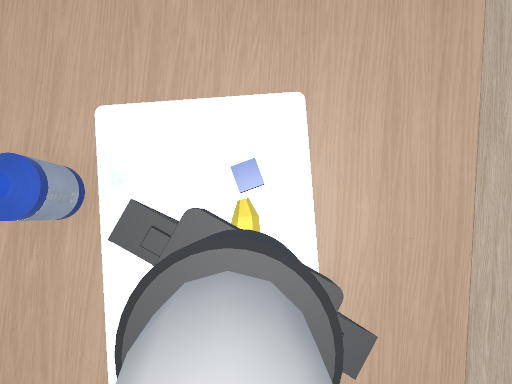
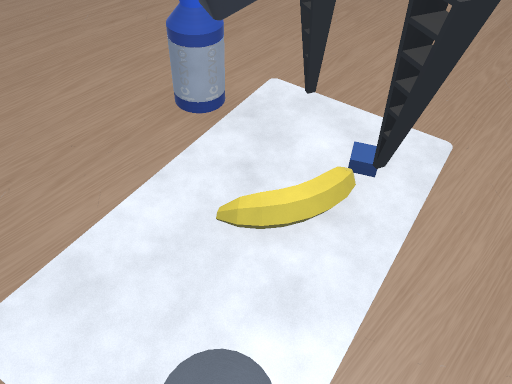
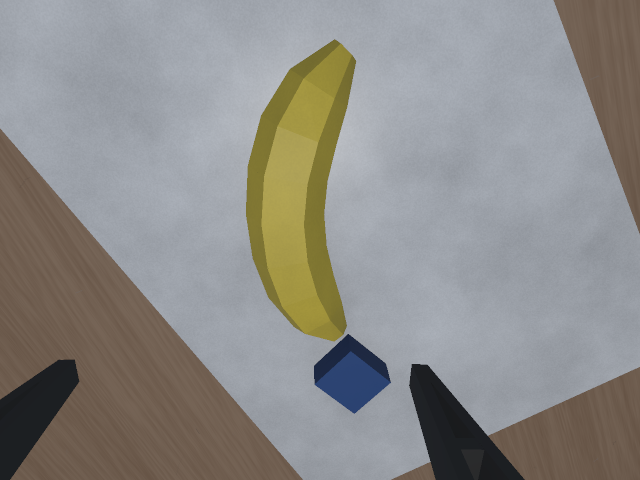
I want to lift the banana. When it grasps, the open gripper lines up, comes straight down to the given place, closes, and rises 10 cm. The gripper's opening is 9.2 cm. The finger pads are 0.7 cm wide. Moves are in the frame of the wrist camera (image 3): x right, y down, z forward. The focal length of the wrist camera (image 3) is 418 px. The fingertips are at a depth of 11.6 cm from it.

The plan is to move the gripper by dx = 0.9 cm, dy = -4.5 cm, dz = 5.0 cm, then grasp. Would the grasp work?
No

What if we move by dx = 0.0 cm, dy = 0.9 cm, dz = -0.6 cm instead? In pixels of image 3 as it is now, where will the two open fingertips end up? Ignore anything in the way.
(63, 413) and (415, 416)

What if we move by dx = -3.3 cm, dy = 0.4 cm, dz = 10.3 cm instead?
(127, 317) and (304, 320)
